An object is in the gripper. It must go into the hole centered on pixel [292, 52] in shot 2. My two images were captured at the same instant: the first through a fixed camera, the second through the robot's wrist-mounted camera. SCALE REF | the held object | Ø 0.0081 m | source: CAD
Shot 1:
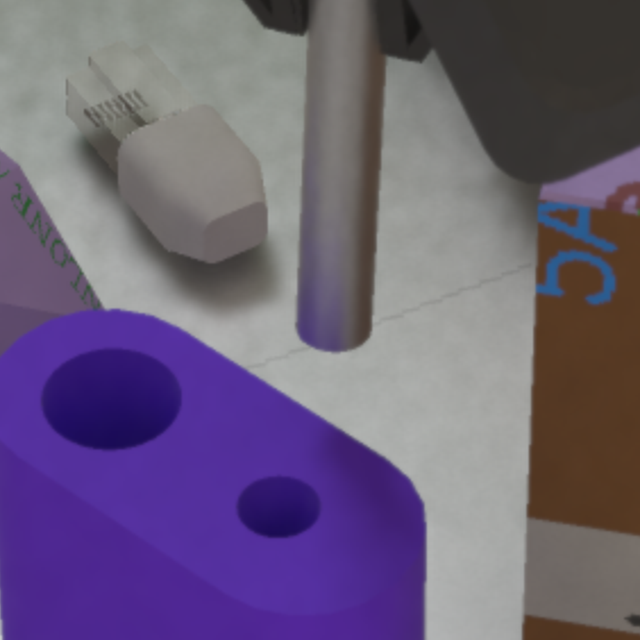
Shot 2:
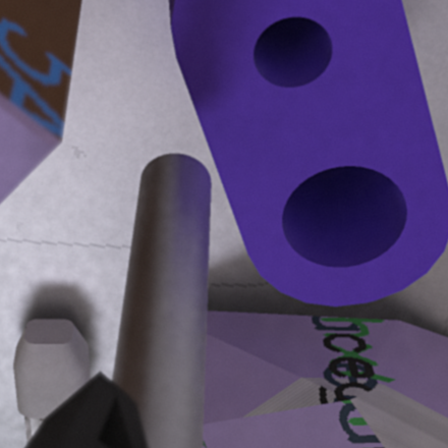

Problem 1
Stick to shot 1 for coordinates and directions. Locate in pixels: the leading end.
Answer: [333, 327]
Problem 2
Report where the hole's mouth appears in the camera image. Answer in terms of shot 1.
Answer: [278, 506]
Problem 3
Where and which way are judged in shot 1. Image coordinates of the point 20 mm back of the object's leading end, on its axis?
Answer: [340, 179]
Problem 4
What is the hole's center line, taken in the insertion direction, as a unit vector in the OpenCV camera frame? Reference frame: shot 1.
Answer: [0.01, 0.68, 0.73]
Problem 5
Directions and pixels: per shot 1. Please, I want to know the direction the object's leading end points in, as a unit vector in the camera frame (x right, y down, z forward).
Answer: [-0.03, 0.75, 0.67]
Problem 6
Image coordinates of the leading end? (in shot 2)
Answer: [175, 182]
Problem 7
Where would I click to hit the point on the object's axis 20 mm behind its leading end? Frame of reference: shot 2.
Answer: [165, 295]
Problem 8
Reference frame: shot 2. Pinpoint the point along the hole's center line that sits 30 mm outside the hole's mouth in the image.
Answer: [336, 185]
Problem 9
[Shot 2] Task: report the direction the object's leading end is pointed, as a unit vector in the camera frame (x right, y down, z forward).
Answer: [0.19, -0.54, 0.82]
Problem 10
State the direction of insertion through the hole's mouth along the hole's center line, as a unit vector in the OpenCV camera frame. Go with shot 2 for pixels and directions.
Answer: [0.12, -0.49, 0.86]
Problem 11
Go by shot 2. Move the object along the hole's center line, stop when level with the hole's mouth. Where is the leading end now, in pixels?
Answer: [173, 143]
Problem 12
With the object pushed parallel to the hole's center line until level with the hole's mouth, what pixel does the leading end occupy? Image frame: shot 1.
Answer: [333, 390]
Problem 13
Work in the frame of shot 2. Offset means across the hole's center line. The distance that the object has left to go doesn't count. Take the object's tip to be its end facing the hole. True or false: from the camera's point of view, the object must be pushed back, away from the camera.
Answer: False
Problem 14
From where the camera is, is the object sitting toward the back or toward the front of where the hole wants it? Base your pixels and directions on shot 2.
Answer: back
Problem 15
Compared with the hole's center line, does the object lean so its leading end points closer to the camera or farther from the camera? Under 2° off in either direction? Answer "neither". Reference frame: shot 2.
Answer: closer
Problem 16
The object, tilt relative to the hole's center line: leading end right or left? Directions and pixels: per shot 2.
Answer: right
